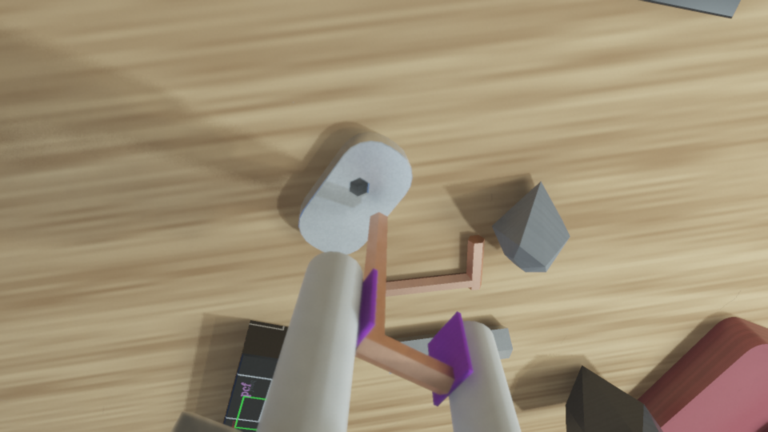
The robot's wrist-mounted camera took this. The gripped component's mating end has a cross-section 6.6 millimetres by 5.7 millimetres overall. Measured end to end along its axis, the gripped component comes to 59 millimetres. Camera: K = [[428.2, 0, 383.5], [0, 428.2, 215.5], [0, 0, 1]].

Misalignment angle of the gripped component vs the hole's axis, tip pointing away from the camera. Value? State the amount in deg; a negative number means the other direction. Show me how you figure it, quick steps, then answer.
Tip at (378, 220)
50 mm back along its center line: (371, 328)
If it were straight, that would be at (399, 332)
The difference has a component of 7.3 px closer to the camera
At about 3.28 px/mm, that's 7.3 / 3.28 = 2.2 mm
Its rear end leans asin(2.2 / 50) = 3° that way, so its tip points farther from the camera
Answer: 3

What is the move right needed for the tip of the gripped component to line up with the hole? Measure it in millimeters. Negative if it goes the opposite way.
-4.9

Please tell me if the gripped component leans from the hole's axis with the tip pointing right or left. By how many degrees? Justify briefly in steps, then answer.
Tip at (378, 220)
50 mm back along its center line: (371, 328)
If it were straight, that would be at (399, 332)
The difference has a component of 26.3 px left
At about 4.49 px/mm, that's 26.3 / 4.49 = 5.9 mm
Its rear end leans asin(5.9 / 50) = 7° that way, so its tip points right
Answer: 7° right

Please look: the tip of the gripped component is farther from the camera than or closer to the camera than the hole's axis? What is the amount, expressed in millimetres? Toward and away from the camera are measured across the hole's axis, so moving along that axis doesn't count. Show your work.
Tip at (378, 220), hole at (358, 187)
Gap along the axis ≈ 8.7 mm
Pushed straight in, it lands at (376, 207)
Its miss has a component of 22.0 px farther from the camera
Scale that way ≈ 2.63 px/mm
Offset = 22.0 / 2.63 = 8.4 mm
Answer: 8.4 mm farther

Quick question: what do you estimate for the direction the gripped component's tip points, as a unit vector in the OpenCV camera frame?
[0.02, -0.47, 0.88]

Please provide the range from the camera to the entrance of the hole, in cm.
14.3 cm
